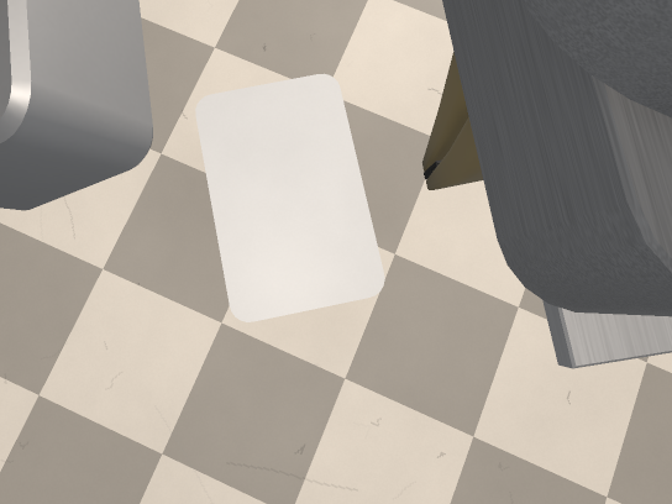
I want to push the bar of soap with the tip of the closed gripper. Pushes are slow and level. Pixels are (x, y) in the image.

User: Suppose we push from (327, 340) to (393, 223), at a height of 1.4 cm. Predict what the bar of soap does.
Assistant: It slides, and turns counterclockwise by about 35° (seen from above).
